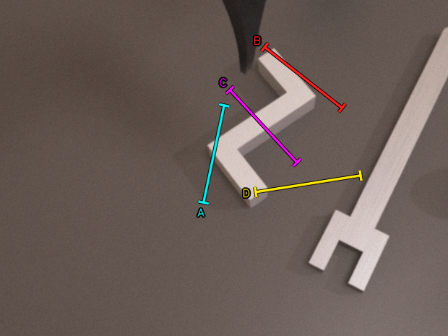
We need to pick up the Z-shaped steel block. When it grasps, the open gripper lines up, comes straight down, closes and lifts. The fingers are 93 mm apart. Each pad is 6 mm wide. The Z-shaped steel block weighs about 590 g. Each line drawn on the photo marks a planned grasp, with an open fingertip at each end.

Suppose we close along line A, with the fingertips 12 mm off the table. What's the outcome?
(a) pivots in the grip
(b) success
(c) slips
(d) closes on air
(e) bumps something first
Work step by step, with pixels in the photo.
Open fingertips: (203, 202) and (224, 105)
Way in: clear.
The fingers overlap it by 10 mm from their tips.
They meet a corner or a slope.
That's too steep for friction to hold.
Answer: c
